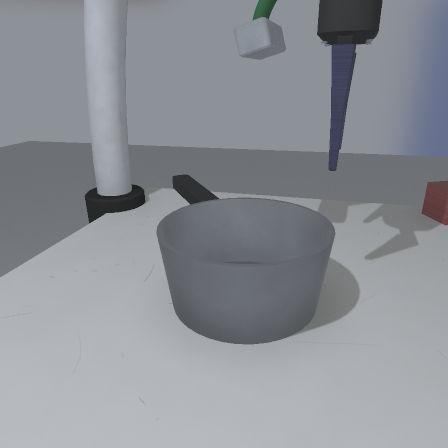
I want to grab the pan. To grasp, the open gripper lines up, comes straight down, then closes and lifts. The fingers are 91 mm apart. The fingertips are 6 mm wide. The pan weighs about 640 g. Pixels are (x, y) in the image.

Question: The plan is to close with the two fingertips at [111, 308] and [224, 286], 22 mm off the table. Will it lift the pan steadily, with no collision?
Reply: Yes.
